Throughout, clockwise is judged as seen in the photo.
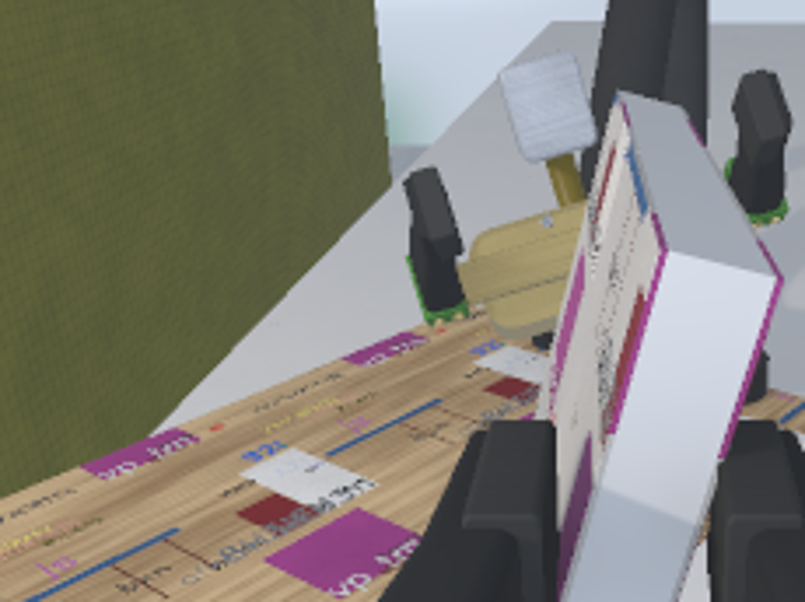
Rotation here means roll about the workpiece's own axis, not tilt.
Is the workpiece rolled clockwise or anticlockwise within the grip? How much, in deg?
15 degrees clockwise

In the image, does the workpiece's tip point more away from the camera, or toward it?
Away
